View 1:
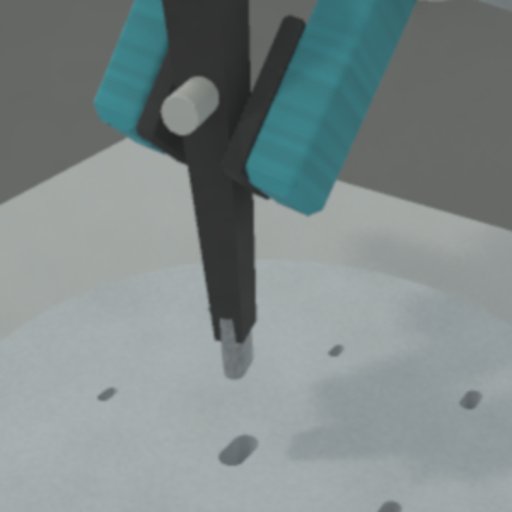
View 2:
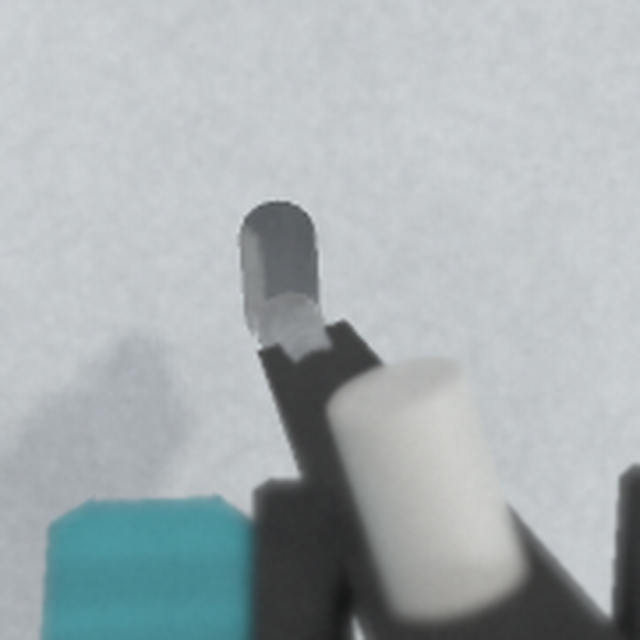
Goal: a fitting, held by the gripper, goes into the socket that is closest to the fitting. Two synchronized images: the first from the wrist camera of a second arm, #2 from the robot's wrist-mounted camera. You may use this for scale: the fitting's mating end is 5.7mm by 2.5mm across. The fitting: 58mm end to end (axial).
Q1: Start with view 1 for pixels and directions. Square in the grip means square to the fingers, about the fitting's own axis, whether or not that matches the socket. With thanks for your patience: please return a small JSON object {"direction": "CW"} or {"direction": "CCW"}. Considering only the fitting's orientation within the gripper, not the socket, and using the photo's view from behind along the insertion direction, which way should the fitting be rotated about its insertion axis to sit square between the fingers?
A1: {"direction": "CW"}

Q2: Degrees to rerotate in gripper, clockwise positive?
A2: +14°

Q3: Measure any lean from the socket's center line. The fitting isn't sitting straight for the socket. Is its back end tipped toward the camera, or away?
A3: Away

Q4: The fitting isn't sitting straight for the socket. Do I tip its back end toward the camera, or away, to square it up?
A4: Toward

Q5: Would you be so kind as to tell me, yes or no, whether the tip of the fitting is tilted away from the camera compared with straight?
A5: No

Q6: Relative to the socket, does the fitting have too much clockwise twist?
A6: No.

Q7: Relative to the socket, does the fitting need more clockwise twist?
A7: Yes.

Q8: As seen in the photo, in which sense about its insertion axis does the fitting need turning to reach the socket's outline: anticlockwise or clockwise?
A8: clockwise

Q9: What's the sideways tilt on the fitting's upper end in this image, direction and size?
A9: Left, 5°
